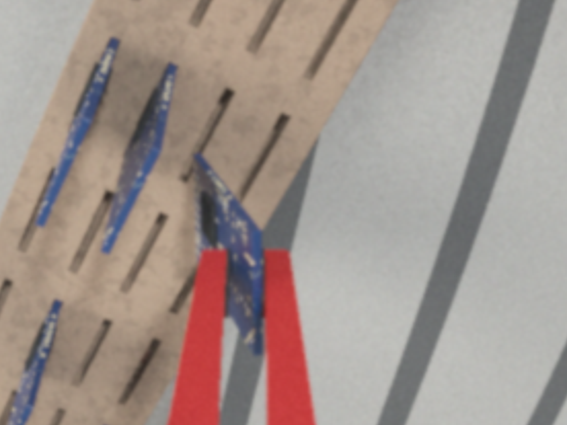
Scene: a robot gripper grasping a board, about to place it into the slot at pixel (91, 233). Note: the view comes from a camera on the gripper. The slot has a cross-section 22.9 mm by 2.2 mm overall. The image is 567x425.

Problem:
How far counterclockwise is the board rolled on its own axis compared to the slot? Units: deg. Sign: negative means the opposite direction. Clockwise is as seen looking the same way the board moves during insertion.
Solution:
26
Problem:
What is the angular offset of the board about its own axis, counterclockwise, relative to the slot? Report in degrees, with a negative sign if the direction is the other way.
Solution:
26
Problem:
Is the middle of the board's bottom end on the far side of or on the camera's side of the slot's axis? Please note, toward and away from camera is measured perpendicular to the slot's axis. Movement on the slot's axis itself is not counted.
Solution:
Camera's side
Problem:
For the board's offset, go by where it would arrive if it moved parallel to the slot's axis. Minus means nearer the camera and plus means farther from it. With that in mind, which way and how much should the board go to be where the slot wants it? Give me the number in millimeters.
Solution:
+15.6 mm
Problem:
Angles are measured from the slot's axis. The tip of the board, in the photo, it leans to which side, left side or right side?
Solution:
left
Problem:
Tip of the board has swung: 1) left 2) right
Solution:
1
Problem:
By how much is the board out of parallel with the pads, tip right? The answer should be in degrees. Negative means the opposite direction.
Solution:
-17
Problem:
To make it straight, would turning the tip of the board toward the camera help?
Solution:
Yes
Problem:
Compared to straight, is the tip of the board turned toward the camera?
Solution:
No
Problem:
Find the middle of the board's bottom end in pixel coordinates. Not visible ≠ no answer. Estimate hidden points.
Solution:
[198, 207]
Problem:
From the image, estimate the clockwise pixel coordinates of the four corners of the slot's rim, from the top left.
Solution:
[106, 189], [116, 193], [76, 274], [67, 270]
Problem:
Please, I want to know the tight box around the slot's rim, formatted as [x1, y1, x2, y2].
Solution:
[67, 189, 116, 274]
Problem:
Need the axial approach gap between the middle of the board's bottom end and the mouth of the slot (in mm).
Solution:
7.0 mm
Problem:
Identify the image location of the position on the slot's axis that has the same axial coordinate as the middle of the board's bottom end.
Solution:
[86, 251]
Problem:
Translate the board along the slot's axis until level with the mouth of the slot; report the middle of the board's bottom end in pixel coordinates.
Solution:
[200, 188]
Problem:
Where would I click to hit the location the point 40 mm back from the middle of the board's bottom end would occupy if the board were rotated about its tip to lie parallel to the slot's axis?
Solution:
[186, 335]
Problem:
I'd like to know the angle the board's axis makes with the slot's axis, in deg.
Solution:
19°
